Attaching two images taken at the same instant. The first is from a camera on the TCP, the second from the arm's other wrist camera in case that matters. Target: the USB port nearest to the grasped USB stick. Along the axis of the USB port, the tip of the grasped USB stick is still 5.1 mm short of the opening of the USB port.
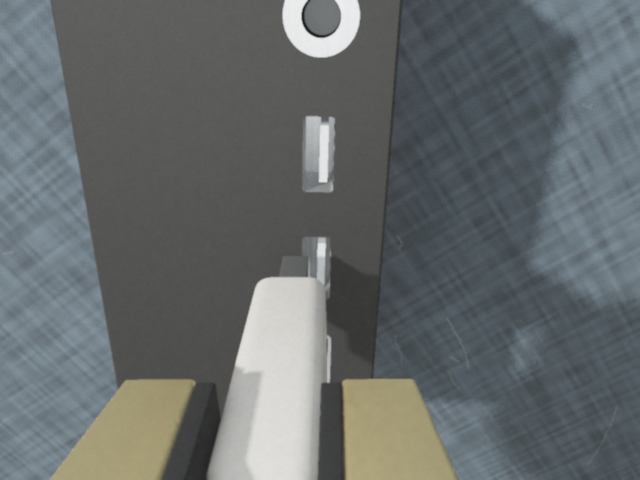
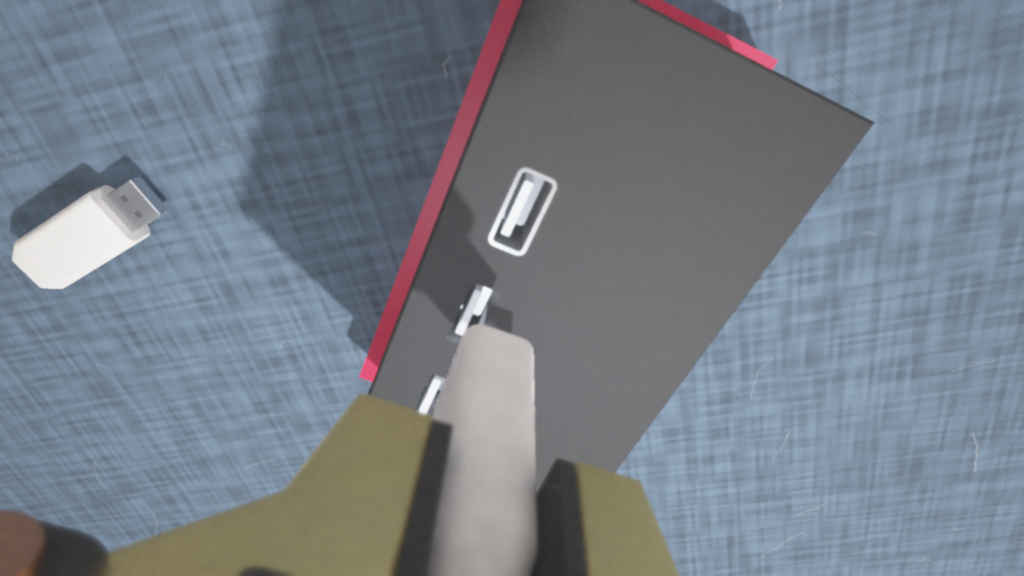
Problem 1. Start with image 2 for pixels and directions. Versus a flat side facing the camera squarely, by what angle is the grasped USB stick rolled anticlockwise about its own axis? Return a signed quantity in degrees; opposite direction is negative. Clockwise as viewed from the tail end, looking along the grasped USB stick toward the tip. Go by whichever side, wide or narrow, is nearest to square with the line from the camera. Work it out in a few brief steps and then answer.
Across its tip, its midline runs from [475, 331] to [500, 340]
Square to the camera, that would run from [474, 334] to [501, 337]
So it's rolled about 14° clockwise
Answer: -14

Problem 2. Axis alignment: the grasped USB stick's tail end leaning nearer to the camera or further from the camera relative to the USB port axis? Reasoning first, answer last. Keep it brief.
Tip at [488, 336]
30 mm back along its center line: [471, 468]
If it were straight, that would be at [467, 473]
The difference has a component of 5.8 px nearer to the camera
At about 6.14 px/mm, that's 5.8 / 6.14 = 0.9 mm
Its tail end leans asin(0.9 / 30) = 2° that way, so its tip points further from the camera
Answer: nearer

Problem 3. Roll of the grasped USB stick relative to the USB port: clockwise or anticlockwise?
anticlockwise
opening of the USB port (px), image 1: [316, 269]
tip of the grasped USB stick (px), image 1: [297, 285]
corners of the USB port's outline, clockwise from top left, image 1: [301, 236], [331, 237], [329, 299], [301, 298]
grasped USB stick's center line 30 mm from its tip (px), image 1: [282, 412]
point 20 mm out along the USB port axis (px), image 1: [312, 331]
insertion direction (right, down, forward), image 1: [0.02, -0.41, 0.91]
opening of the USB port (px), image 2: [472, 317]
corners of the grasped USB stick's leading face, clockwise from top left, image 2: [487, 302], [513, 311], [488, 367], [463, 359]
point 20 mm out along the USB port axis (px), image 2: [458, 389]
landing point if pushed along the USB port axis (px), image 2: [490, 320]
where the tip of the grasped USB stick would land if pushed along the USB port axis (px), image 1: [299, 272]
